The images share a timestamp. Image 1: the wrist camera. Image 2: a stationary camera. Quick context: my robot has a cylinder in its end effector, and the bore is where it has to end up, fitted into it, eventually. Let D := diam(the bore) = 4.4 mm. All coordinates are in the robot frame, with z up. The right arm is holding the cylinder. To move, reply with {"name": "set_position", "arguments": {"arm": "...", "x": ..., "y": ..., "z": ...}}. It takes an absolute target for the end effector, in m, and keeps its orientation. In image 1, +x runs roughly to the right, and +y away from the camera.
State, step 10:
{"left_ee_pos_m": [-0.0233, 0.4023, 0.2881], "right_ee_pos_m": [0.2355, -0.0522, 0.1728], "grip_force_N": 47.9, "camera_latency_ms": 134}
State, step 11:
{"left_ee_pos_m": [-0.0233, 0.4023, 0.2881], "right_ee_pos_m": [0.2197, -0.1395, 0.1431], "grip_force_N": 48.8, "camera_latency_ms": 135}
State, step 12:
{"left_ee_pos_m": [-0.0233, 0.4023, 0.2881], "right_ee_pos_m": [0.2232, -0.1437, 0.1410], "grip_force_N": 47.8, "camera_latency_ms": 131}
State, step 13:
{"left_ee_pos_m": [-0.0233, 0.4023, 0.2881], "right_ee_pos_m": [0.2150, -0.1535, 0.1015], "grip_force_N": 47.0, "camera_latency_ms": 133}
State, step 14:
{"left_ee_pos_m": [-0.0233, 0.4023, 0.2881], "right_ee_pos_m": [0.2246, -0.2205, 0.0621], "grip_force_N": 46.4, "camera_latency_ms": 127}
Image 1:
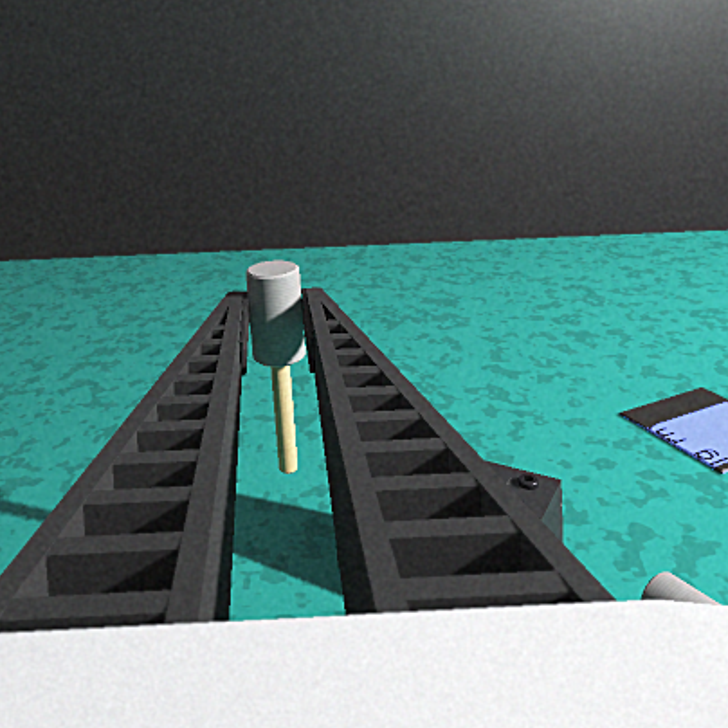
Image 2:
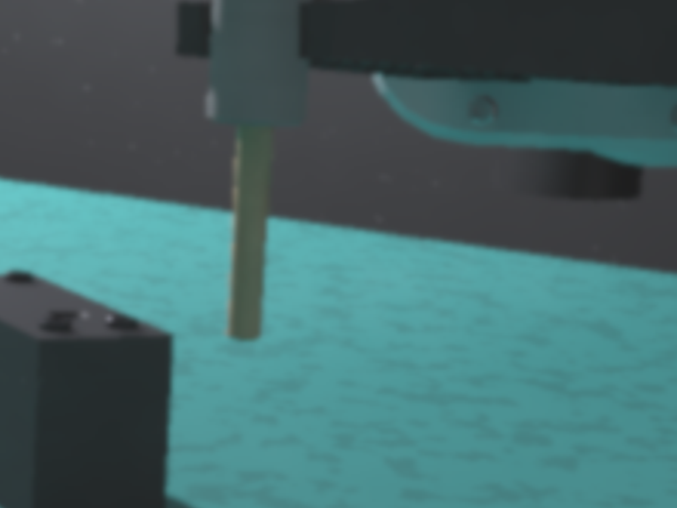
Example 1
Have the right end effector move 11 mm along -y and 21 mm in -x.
{"name": "set_position", "arguments": {"arm": "right", "x": 0.2036, "y": -0.2315, "z": 0.0621}}
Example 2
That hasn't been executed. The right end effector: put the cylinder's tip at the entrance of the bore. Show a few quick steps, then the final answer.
Now at [0.2246, -0.2205, 0.0621]
Move by [0.0258, -0.0035, -0.0008]
x: 0.2246 + 0.0258 = 0.2504
y: -0.2205 - 0.0035 = -0.2240
z: 0.0621 - 0.0008 = 0.0613
Answer: {"name": "set_position", "arguments": {"arm": "right", "x": 0.2504, "y": -0.2240, "z": 0.0613}}
